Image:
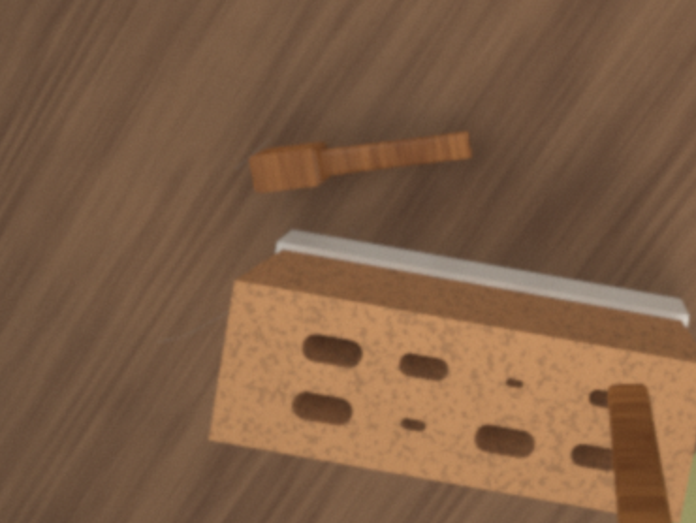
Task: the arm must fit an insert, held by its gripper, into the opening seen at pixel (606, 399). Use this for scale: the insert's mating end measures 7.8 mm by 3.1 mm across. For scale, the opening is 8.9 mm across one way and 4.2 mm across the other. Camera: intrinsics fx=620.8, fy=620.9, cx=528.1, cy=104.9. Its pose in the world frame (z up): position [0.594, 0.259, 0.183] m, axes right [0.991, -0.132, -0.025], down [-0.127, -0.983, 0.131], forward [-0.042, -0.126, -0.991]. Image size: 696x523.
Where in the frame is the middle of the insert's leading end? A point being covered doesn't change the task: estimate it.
(627, 390)
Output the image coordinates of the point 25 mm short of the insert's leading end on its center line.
(641, 497)
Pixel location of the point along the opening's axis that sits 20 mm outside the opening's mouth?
(617, 447)
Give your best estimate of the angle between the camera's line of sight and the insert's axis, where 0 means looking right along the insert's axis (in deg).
36°
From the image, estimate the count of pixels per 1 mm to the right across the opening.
4.1
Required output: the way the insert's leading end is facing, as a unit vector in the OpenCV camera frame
[0.07, -0.20, 0.98]
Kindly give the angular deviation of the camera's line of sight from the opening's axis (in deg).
28°
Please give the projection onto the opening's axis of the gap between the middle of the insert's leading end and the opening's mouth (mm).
32.9 mm
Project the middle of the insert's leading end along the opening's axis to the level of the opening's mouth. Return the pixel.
(607, 323)
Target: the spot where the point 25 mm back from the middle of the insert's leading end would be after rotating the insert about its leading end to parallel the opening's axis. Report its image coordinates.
(652, 471)
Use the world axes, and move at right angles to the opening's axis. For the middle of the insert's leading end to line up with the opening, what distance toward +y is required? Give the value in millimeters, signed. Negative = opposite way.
-18.7
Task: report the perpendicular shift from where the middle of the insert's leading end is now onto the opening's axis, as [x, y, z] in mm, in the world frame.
[-2.5, -18.7, 1.8]
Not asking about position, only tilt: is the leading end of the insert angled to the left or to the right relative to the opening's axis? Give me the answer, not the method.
Right
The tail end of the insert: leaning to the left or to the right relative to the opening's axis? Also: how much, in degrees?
Left, 6°
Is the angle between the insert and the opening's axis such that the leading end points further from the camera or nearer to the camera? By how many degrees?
Nearer, 9°
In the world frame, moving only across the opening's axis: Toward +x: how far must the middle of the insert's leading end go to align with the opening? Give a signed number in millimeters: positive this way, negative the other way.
-2.5
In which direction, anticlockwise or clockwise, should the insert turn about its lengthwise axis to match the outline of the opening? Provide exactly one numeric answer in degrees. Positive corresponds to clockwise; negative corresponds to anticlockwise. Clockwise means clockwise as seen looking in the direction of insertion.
14
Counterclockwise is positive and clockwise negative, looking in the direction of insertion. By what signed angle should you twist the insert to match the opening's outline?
-14°
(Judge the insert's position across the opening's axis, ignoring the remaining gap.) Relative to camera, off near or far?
Near
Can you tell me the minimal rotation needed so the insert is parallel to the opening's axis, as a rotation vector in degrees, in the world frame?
[-9, 5, 0]
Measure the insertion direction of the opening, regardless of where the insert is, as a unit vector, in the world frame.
[-0.03, -0.09, -1.00]
